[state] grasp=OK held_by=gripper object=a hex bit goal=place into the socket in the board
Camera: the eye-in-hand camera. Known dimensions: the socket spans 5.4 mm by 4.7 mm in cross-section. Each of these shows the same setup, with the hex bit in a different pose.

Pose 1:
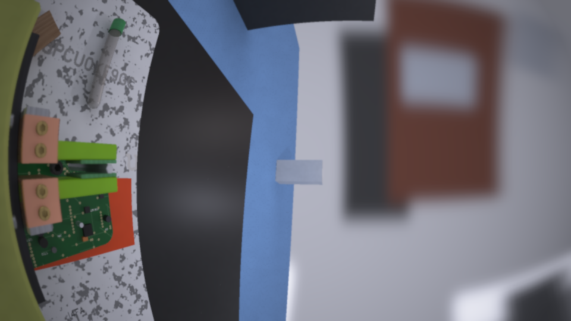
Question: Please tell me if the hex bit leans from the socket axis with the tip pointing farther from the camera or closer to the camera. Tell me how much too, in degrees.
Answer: Closer, 9 degrees
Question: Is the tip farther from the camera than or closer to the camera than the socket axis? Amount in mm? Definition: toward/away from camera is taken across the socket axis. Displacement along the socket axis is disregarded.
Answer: Farther, 2.7 mm
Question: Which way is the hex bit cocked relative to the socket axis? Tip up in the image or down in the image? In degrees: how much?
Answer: 0 degrees
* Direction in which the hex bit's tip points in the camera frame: [-1.00, -0.02, 0.06]
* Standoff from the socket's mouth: 19.4 mm

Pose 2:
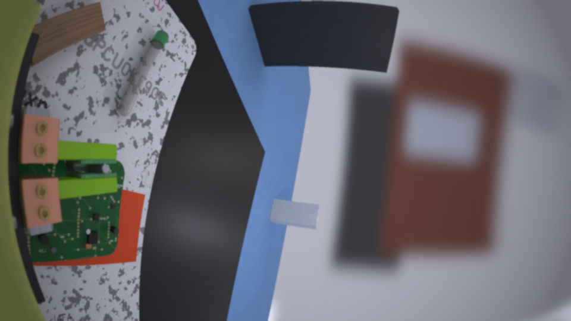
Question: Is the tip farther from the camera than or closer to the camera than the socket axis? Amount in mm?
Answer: Closer, 0.1 mm
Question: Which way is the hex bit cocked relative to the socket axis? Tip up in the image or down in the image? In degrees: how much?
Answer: Down, 5 degrees
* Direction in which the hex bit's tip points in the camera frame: [-0.98, 0.00, 0.21]
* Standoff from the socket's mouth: 0.3 mm

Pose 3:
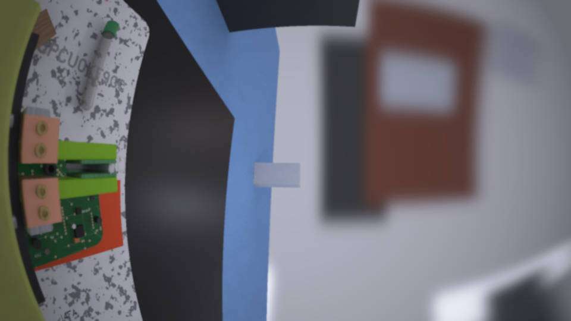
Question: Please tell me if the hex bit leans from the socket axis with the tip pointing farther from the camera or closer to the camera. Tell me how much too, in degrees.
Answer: Closer, 7 degrees
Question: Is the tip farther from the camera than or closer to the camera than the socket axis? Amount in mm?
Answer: Farther, 2.5 mm
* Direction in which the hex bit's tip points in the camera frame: [-1.00, -0.01, -0.01]
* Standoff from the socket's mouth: 23.5 mm

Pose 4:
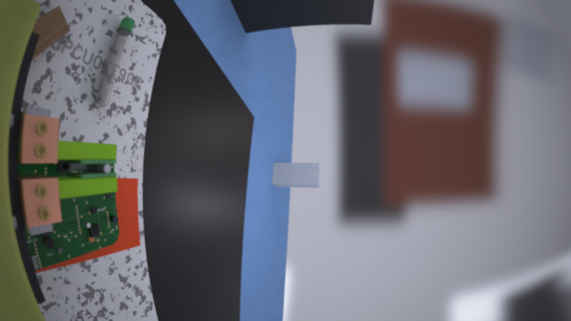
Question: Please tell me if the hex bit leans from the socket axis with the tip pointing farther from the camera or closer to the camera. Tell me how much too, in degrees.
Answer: Closer, 2 degrees
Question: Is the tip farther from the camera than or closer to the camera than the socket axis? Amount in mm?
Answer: Farther, 1.7 mm
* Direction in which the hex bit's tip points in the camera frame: [-0.99, 0.00, 0.16]
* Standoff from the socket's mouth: 11.4 mm

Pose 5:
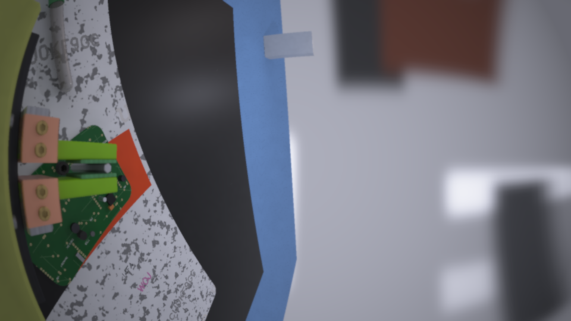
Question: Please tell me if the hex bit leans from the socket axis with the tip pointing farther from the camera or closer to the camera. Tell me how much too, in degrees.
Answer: Closer, 3 degrees
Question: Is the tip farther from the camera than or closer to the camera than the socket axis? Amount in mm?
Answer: Closer, 1.0 mm
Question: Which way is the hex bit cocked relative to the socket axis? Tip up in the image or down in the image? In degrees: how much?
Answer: Down, 1 degree
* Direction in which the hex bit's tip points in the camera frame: [-0.99, 0.02, 0.14]
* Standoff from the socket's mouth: 19.9 mm

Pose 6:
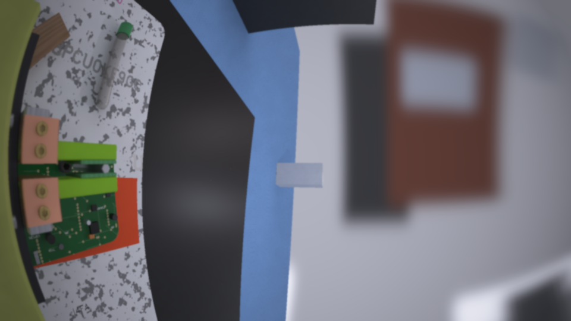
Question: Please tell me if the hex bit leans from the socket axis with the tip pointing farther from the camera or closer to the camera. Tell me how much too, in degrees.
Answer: 0 degrees
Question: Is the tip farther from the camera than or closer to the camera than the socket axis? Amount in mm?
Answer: 0.0 mm
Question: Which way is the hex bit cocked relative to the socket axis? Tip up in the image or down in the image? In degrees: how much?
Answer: 0 degrees
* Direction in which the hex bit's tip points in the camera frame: [-0.98, 0.00, 0.21]
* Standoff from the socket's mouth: 17.8 mm

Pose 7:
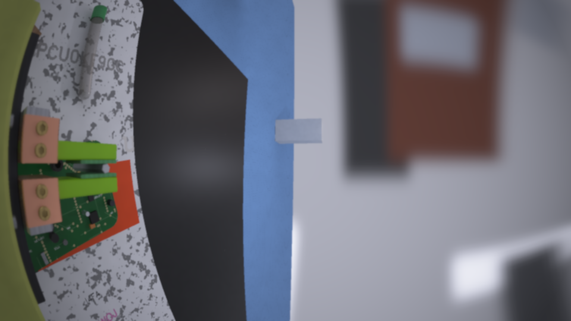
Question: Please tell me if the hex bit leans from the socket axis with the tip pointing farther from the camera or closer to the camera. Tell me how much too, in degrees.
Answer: 0 degrees
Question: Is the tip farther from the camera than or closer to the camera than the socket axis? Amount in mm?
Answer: Farther, 4.9 mm
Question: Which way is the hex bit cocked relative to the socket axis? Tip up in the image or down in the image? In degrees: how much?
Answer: 0 degrees
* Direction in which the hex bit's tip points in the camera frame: [-0.98, 0.00, 0.21]
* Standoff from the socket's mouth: 23.7 mm
